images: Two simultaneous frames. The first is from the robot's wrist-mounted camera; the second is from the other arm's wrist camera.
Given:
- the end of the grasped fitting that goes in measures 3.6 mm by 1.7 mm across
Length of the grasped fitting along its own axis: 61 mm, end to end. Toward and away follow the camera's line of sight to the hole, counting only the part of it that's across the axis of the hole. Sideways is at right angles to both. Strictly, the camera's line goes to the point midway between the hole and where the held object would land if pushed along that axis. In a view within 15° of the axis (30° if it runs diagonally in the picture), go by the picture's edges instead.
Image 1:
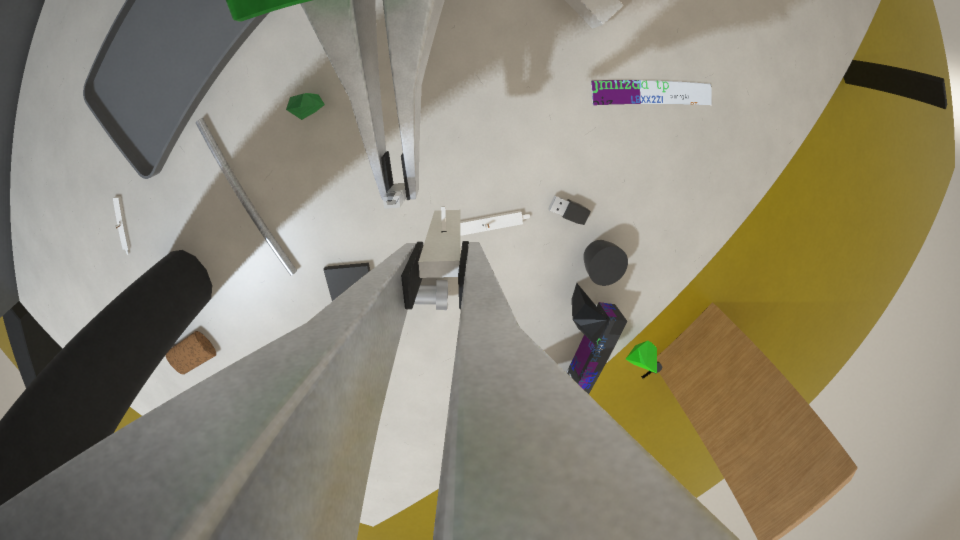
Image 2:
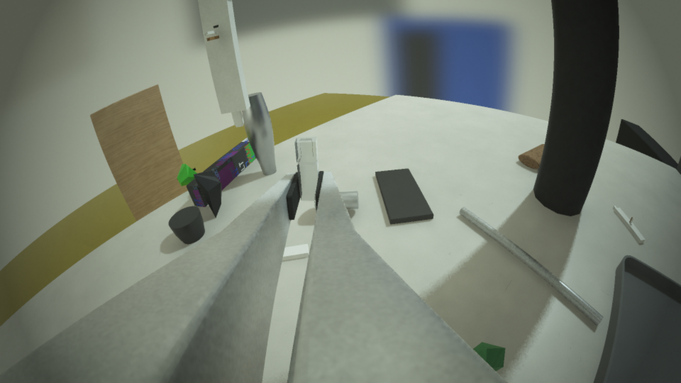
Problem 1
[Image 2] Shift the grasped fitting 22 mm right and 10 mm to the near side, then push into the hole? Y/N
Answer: No. Tilt the grasped fitting's back end 4° right and 5° to the far side, pivoting on its tip. Then make that move, and push it straight in.
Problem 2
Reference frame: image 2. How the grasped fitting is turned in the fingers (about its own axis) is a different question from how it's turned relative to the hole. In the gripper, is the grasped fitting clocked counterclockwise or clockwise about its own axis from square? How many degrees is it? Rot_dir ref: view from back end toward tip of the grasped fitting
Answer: Unclear from this view: probably between 21° clockwise and 7° counterclockwise. I'd look again from closer, or from another side.
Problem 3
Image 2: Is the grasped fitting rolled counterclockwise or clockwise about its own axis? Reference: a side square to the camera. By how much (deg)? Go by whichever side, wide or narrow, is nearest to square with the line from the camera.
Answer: Unclear from this view: somewhere between 64° clockwise and 17° clockwise. I'd look again from closer, or from another side.
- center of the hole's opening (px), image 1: (391, 202)
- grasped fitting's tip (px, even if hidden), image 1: (448, 211)
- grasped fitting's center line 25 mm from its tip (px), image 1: (445, 228)
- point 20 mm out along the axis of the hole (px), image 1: (379, 218)
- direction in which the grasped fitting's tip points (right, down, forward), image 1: [-0.05, -0.38, 0.92]
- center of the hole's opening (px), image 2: (305, 139)
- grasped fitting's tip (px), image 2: (239, 126)
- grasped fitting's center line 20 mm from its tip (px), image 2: (227, 72)
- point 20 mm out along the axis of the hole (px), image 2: (302, 80)
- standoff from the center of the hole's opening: 5 mm
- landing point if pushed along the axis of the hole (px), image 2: (242, 139)
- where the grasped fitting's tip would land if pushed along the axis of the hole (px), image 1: (449, 207)
